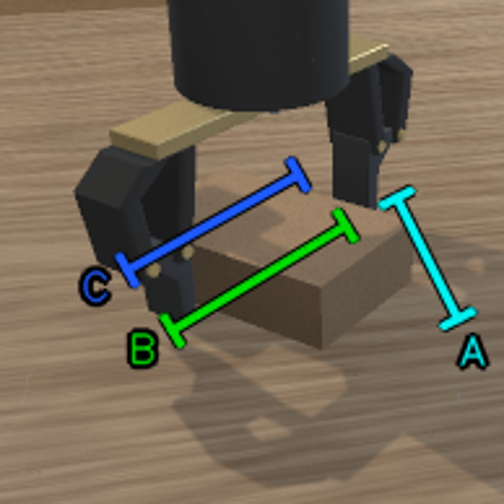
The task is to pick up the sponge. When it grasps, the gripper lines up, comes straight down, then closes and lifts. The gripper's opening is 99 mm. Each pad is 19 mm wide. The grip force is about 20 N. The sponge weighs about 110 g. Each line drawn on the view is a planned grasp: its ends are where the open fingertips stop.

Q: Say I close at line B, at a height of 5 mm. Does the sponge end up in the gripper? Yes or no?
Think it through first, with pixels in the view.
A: Open fingertips: (172, 330) and (345, 225)
Way in: clear.
The fingers overlap it by 20 mm from their tips.
Width at the pads: 58 mm
Once gripped, the pads press on it head-on.
Weight: about 110 g
Center of mass: (270, 251), 1 mm horizontally from the middle of where it's gripped
The pads can hold that.
Answer: Yes
